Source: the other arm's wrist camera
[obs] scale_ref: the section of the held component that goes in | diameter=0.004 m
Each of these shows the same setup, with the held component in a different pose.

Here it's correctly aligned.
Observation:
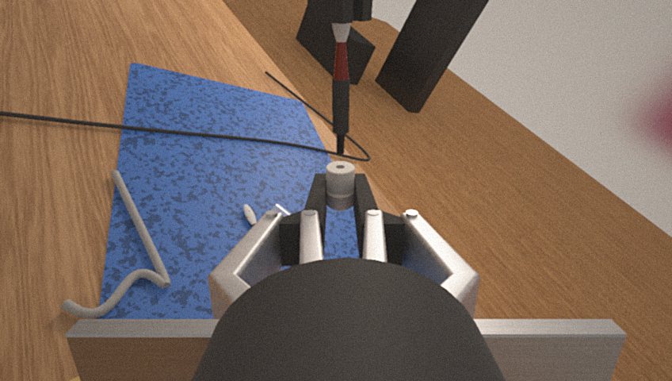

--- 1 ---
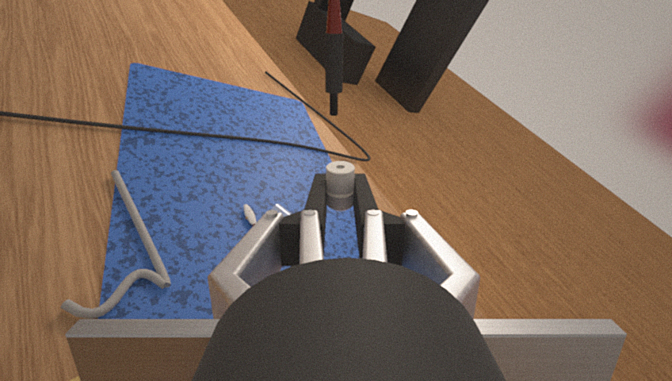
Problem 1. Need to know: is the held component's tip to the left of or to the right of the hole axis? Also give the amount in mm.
left, 3.3 mm
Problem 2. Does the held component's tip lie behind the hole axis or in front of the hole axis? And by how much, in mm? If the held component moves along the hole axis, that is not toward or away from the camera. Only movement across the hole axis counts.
behind, 2.7 mm
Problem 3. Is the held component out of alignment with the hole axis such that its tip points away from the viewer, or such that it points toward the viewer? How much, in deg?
0 degrees
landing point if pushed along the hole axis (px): (333, 164)
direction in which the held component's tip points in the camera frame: [-0.01, 0.86, 0.50]

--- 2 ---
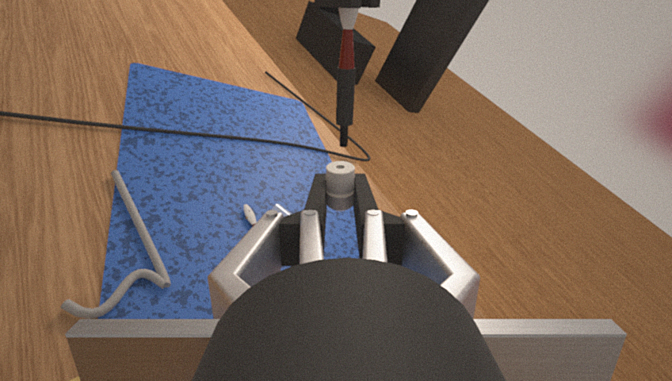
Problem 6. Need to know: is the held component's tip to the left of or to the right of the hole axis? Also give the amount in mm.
right, 1.5 mm
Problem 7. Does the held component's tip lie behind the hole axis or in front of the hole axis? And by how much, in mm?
in front, 4.0 mm
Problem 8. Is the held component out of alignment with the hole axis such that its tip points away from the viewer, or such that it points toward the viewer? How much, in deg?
toward, 1 degree
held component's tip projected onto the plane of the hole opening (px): (343, 170)
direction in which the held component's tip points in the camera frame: [-0.03, 0.87, 0.49]

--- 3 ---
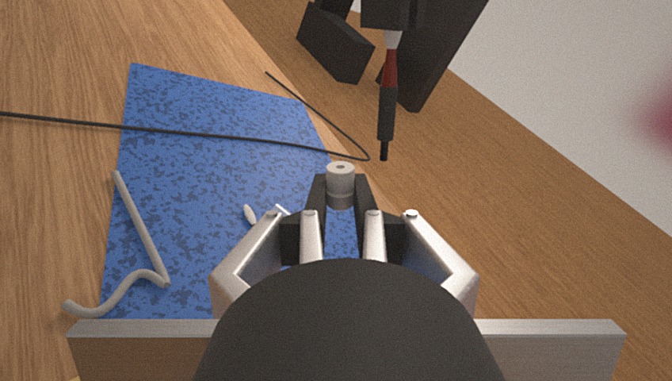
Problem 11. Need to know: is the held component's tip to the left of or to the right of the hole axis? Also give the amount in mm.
right, 21.8 mm
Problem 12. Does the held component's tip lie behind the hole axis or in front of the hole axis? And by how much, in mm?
in front, 2.3 mm
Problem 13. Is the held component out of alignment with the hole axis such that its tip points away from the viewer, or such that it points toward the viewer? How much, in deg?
0 degrees
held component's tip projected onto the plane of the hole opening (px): (382, 170)
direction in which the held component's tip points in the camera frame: [0.00, 0.87, 0.50]

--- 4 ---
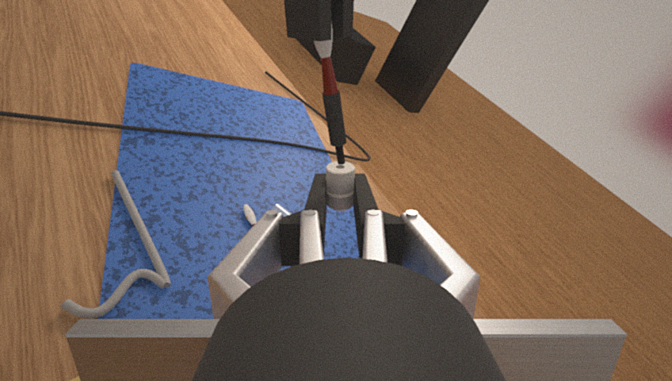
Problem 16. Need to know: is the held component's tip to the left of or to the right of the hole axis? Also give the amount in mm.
right, 0.6 mm
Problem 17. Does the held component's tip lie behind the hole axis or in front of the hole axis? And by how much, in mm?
in front, 1.9 mm
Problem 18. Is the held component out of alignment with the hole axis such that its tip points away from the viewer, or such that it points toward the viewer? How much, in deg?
away, 3 degrees
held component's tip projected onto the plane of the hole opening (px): (341, 168)
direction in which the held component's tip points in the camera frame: [0.14, 0.83, 0.54]

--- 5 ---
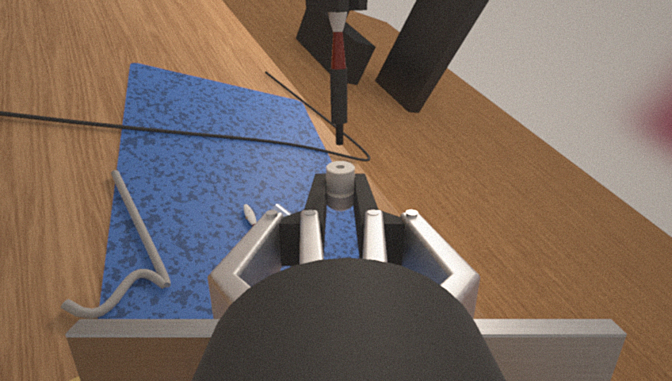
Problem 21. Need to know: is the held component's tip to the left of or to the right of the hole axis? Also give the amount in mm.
left, 0.4 mm
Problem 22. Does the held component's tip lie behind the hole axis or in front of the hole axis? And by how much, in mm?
behind, 2.6 mm
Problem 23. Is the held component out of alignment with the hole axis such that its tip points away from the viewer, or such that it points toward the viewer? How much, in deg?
toward, 5 degrees
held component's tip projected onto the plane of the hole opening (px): (339, 164)
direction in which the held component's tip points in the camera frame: [0.02, 0.90, 0.43]

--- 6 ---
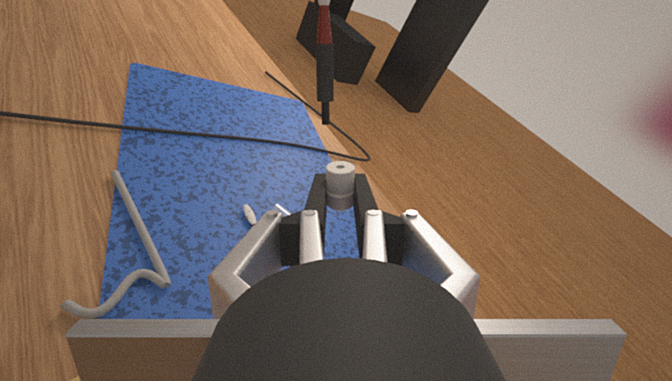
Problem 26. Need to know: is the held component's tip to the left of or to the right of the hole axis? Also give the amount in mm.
left, 7.4 mm
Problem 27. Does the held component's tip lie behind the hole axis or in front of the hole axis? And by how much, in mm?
behind, 3.0 mm
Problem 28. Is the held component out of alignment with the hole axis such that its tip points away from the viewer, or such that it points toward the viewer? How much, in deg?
toward, 8 degrees
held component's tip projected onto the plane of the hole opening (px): (326, 164)
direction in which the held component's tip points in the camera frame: [0.00, 0.92, 0.38]

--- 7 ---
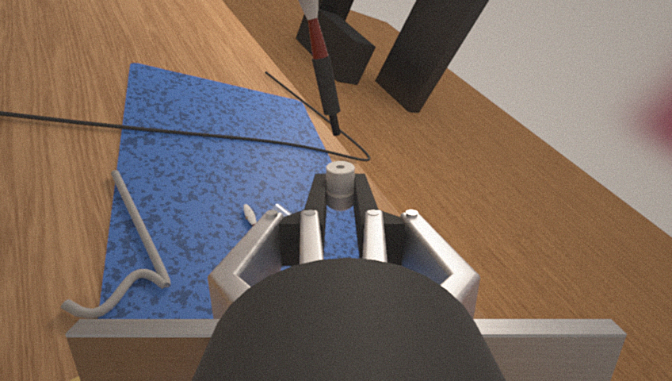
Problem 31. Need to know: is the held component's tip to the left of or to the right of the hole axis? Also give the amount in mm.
left, 1.8 mm
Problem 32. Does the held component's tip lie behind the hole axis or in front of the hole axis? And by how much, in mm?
in front, 1.2 mm
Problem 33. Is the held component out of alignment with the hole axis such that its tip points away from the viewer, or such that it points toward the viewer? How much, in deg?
0 degrees
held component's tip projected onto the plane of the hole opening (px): (336, 167)
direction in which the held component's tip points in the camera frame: [0.20, 0.85, 0.49]
